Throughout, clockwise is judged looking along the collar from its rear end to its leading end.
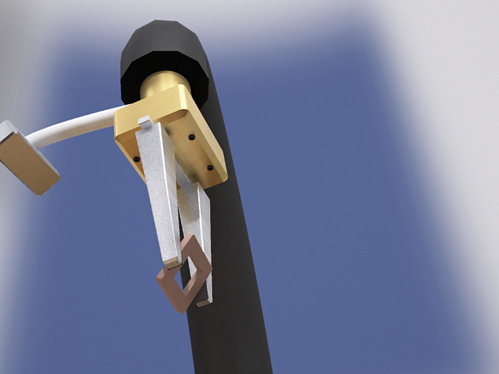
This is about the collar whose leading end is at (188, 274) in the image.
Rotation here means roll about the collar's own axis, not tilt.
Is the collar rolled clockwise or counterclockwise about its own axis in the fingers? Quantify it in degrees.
Counterclockwise, 5 deg
